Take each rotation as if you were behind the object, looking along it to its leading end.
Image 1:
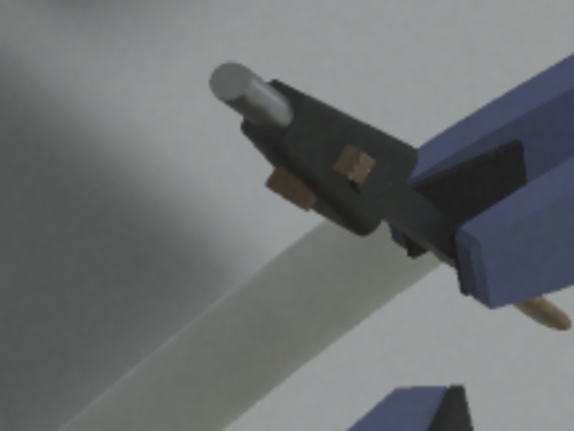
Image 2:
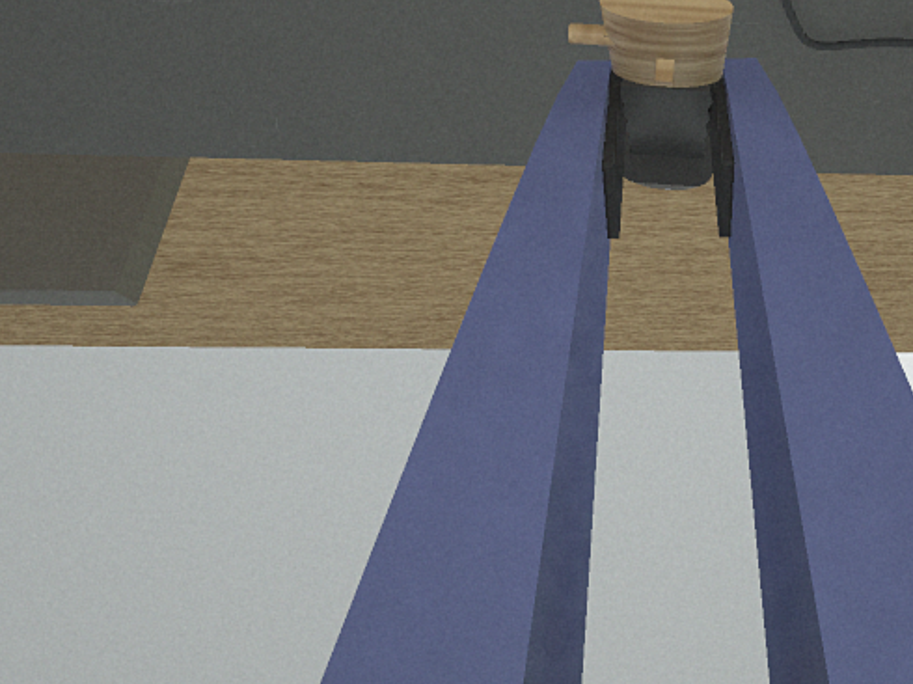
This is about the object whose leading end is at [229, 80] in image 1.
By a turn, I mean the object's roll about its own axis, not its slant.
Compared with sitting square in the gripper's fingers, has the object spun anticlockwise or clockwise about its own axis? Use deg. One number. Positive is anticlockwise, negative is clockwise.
-5
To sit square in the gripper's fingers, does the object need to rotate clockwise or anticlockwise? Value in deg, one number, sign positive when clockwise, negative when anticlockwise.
-5
